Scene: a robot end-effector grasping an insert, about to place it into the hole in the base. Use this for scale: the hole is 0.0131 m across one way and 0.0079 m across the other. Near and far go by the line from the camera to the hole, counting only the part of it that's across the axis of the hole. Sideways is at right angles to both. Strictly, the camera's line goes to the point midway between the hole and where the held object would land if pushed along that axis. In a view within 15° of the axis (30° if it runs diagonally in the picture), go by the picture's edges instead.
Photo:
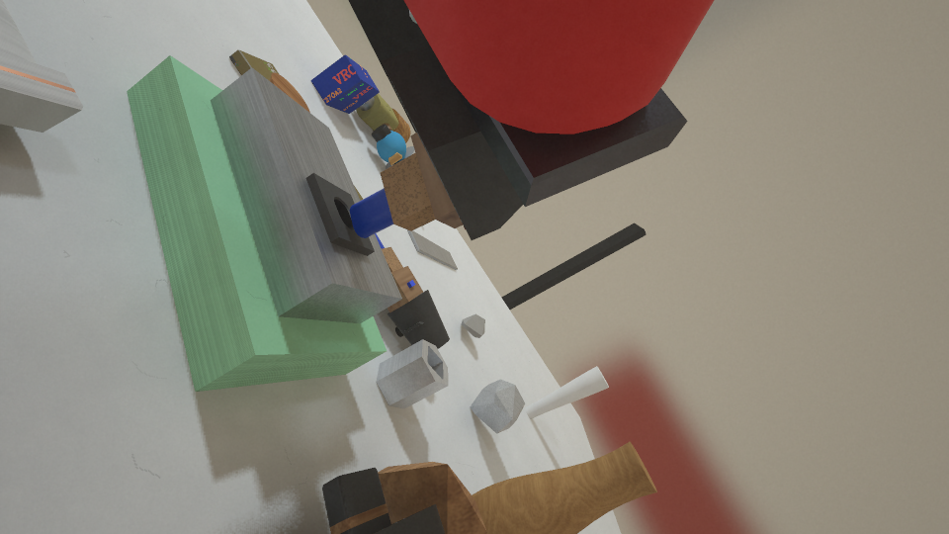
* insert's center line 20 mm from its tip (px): [405, 197]
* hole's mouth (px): [345, 213]
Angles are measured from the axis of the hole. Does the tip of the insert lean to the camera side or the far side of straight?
It leans to the far side, by 10°.
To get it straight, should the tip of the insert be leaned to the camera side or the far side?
Lean it 10° to the camera side.
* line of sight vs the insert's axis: 59°
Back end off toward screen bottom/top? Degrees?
Toward screen bottom, 4°
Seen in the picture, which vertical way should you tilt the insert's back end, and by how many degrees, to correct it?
Up, 4°
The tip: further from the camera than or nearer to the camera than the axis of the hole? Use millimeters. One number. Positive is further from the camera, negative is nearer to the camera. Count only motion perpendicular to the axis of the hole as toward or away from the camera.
-3
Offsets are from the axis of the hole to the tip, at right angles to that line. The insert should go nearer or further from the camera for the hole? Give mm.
Further, 3 mm.
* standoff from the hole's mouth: 3 mm
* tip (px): [358, 222]
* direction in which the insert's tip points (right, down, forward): [-0.87, 0.37, 0.33]
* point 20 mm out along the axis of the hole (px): [391, 183]
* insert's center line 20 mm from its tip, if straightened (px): [405, 191]
